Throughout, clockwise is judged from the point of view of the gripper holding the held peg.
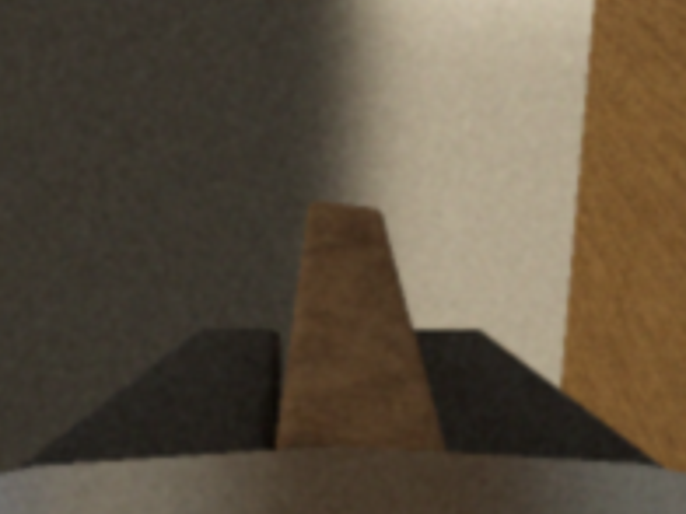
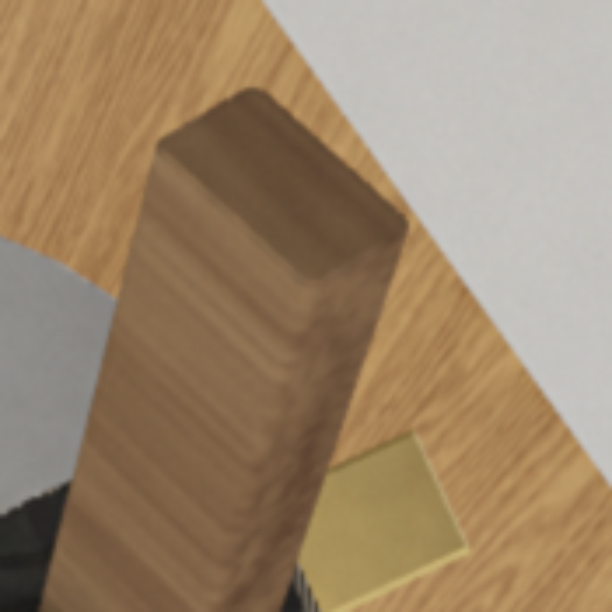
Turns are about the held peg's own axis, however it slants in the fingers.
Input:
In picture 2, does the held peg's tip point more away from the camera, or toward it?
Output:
toward

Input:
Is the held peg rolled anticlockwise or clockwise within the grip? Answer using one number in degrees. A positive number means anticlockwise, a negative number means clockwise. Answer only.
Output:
-8

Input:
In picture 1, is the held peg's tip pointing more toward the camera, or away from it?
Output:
away

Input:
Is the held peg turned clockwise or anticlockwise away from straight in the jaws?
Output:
clockwise
